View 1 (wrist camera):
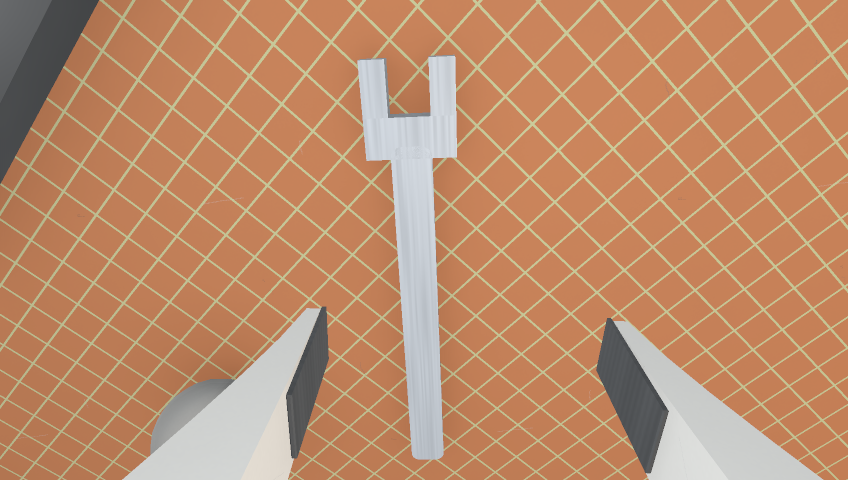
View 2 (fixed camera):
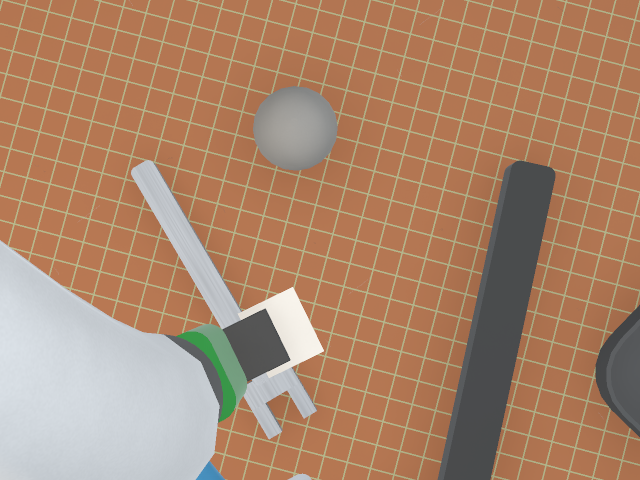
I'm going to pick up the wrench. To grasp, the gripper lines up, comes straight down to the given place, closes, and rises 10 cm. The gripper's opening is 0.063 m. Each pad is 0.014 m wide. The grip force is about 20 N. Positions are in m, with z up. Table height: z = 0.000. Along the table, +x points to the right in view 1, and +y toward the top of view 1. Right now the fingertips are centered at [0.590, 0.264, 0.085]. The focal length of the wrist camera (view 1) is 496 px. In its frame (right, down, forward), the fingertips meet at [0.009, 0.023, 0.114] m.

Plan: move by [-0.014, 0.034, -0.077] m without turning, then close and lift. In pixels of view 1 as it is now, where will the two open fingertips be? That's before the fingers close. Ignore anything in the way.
[323, 126] and [504, 133]

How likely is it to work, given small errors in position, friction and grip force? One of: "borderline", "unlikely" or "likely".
borderline
